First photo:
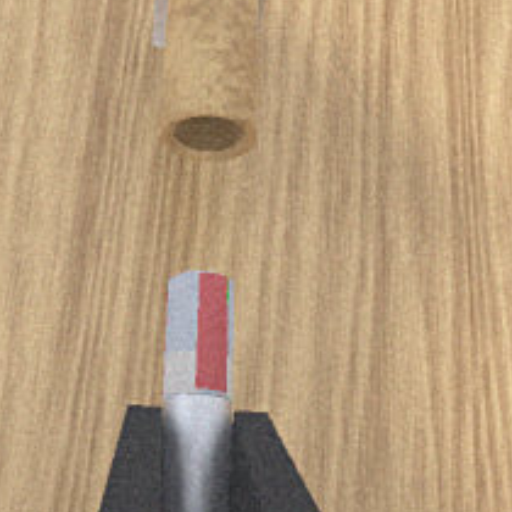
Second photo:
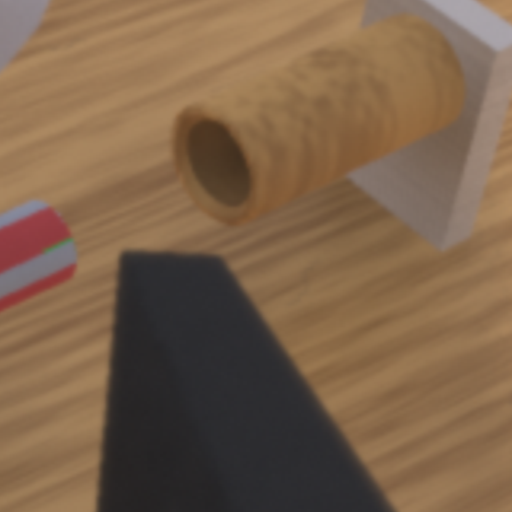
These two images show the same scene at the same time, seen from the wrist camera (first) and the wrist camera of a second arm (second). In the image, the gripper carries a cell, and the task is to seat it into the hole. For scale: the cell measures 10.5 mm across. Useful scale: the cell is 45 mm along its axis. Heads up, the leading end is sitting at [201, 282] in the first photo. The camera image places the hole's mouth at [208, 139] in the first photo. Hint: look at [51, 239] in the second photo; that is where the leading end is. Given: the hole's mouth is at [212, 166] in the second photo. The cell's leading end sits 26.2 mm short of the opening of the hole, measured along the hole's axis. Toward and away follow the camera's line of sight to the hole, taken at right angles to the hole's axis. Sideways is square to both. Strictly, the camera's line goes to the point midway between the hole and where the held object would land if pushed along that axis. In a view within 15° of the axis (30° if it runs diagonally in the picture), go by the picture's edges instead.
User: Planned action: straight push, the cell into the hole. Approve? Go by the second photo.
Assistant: Yes. It's lined up and straight, so guide it straight in.
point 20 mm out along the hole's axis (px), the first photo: [204, 246]
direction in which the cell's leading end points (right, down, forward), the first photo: [0.05, -0.93, 0.36]
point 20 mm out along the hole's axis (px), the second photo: [91, 221]
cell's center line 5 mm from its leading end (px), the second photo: [18, 254]
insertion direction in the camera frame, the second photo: [0.82, -0.29, 0.49]
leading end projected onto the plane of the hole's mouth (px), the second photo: [210, 166]
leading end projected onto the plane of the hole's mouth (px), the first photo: [206, 139]
